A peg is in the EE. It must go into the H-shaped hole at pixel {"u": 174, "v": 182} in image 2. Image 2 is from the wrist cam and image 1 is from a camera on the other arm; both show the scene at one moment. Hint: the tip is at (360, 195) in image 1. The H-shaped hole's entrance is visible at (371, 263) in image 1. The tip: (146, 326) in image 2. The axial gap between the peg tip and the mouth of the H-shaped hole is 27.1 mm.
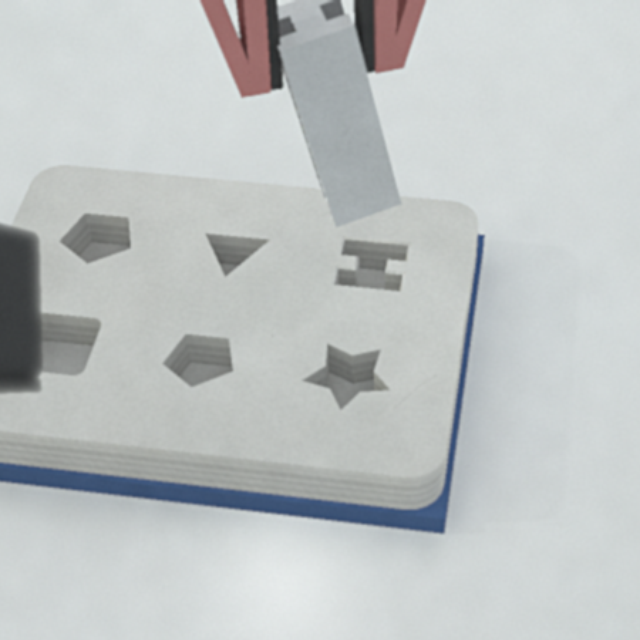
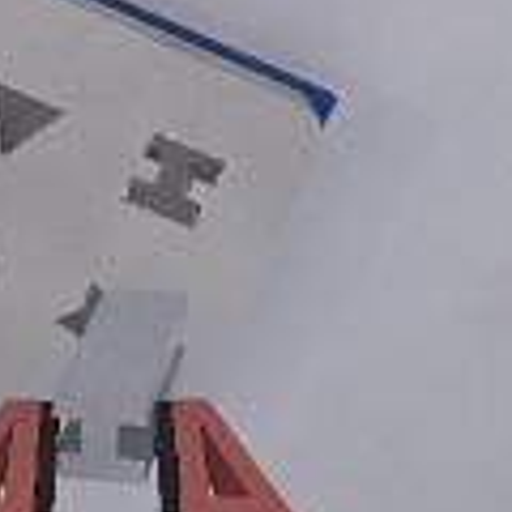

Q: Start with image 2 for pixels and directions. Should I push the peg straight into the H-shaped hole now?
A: No. Swing the peg's tail end 11° right and 5° away from the camera, pivoting on its tip. Twist it 24° clockwise, as seen from its tail end. Shift the peg 5.9 mm right and 10.5 mm toward the camera. Then guide it straight in.
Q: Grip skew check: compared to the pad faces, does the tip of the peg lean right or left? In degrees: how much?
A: Right, 11°
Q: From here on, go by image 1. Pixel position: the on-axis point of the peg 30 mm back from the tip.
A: (314, 40)
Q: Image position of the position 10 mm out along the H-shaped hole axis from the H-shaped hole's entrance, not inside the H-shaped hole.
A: (371, 222)
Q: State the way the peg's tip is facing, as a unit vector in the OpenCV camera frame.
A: [0.21, 0.63, 0.75]
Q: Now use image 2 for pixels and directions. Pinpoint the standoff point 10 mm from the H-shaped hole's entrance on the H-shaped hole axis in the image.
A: (177, 206)
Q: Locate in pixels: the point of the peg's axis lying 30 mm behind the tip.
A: (105, 424)
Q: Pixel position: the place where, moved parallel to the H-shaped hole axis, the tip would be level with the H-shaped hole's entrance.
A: (142, 248)
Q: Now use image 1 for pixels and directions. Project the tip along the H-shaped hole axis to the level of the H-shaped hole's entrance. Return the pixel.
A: (362, 311)
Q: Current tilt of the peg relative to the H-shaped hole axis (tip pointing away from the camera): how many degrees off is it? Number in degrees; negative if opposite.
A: -1
